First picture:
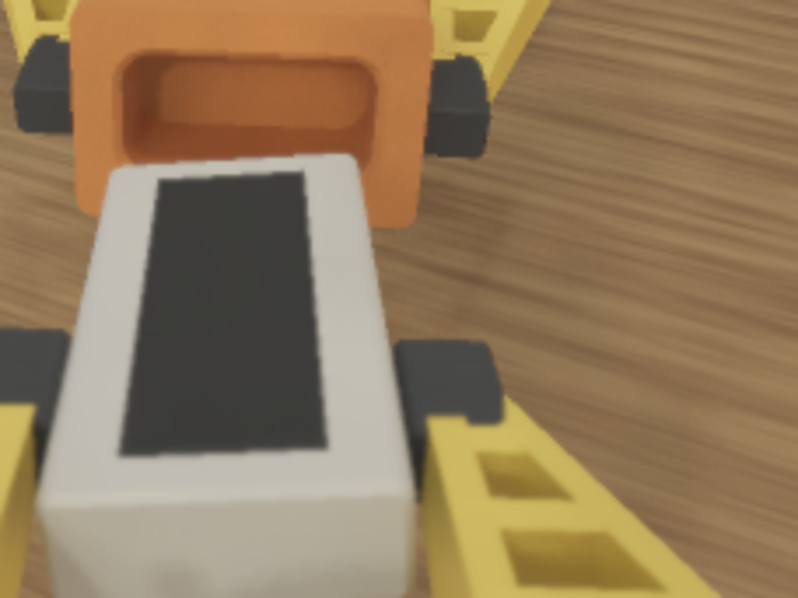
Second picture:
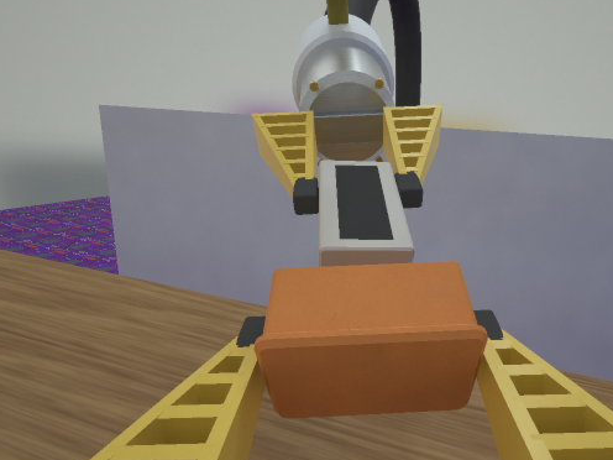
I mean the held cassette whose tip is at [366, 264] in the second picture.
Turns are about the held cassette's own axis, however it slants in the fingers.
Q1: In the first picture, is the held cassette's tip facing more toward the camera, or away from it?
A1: away
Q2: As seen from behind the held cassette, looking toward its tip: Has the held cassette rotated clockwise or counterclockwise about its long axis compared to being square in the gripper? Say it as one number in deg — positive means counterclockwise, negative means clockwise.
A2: +5
